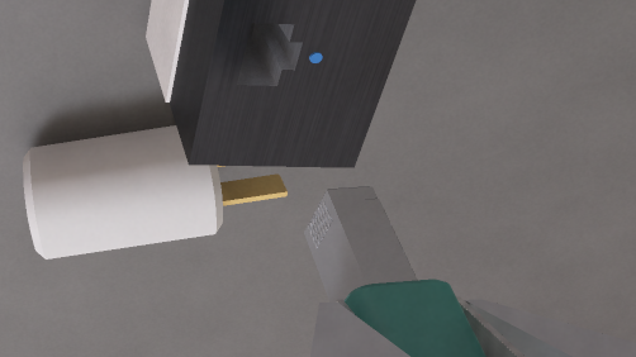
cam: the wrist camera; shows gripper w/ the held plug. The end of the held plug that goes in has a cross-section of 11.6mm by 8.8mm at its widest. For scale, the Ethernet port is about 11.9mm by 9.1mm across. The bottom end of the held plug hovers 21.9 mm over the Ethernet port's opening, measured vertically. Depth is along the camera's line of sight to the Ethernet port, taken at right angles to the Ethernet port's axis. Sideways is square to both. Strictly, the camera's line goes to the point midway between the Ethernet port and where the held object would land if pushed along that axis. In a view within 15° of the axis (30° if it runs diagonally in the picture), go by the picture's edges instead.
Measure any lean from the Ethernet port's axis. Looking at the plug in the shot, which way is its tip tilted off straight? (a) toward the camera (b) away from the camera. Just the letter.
a
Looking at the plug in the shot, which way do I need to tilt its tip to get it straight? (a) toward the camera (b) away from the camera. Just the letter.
b
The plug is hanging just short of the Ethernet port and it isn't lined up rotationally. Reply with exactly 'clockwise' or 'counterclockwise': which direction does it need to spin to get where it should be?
clockwise
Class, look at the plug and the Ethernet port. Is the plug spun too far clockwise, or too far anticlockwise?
anticlockwise
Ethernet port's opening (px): x=264, y=55
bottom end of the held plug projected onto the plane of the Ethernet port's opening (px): x=286, y=115
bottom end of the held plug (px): x=336, y=209
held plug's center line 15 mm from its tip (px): x=379, y=310
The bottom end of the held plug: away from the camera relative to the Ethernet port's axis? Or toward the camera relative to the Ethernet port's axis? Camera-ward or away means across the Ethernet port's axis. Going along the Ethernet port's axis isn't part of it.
away
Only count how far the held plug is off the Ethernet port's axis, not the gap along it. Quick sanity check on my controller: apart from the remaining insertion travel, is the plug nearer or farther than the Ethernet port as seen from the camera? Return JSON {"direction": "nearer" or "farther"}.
{"direction": "farther"}
